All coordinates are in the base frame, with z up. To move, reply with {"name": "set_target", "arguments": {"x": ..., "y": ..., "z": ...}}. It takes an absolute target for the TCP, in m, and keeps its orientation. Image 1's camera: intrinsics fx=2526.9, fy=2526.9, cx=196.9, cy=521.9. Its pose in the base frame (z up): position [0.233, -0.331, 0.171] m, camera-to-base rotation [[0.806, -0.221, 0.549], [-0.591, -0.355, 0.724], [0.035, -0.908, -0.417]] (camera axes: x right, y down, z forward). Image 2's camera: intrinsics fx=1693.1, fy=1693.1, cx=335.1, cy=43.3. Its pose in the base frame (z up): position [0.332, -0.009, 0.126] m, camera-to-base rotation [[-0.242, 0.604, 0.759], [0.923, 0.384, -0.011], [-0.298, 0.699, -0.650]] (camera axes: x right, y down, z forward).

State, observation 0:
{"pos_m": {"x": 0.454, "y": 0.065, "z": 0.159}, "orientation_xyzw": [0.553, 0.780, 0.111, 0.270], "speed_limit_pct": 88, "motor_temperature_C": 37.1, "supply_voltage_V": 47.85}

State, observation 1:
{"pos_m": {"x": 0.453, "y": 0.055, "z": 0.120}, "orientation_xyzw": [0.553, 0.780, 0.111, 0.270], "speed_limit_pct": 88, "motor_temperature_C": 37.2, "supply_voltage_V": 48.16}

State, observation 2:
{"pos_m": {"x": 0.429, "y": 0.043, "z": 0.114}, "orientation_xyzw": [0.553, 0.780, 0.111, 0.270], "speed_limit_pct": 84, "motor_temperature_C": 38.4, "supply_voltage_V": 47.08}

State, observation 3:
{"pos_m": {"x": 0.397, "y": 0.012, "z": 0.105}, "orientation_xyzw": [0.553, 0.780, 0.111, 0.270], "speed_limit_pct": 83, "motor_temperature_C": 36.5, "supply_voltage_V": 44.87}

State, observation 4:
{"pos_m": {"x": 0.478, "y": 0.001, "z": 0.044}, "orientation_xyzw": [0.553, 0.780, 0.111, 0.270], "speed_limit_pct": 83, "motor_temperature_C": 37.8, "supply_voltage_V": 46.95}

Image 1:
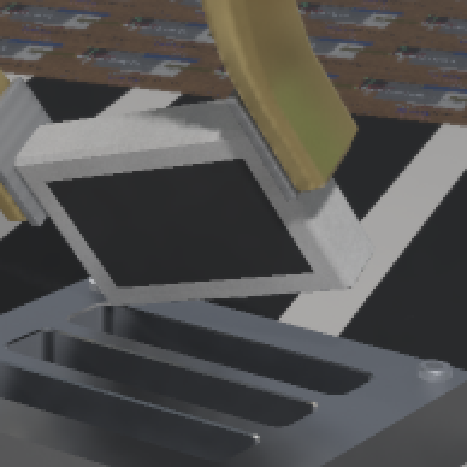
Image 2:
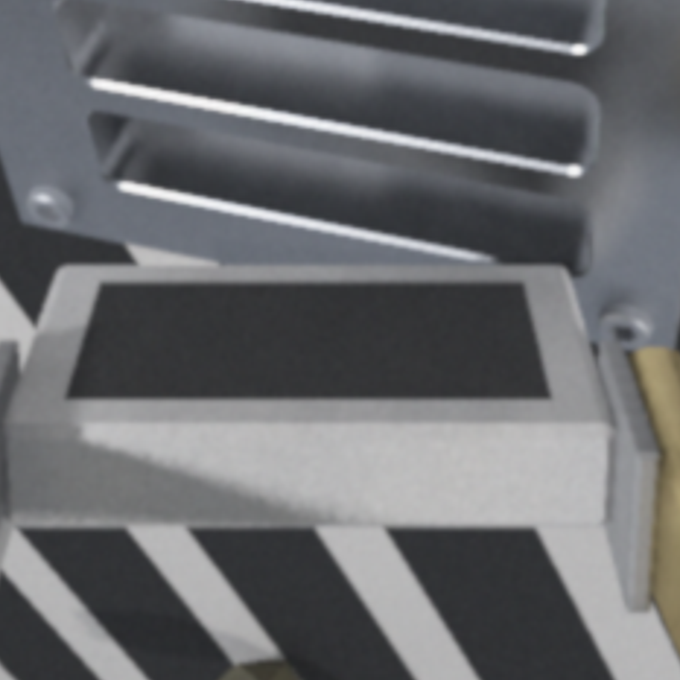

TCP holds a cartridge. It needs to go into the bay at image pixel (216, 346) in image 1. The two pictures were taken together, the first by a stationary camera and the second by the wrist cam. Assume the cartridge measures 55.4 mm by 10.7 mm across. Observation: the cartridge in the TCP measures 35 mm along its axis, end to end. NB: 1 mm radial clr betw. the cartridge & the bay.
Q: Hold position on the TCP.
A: {"name": "set_target", "arguments": {"x": 0.478, "y": 0.001, "z": 0.044}}
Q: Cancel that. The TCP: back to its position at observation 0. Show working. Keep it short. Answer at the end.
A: Now at {"x": 0.478, "y": 0.001, "z": 0.044}
Move by {"x": -0.024, "y": 0.064, "z": 0.115}
x: 0.478 - 0.024 = 0.454
y: 0.001 + 0.064 = 0.065
z: 0.044 + 0.115 = 0.159
So: {"name": "set_target", "arguments": {"x": 0.454, "y": 0.065, "z": 0.159}}
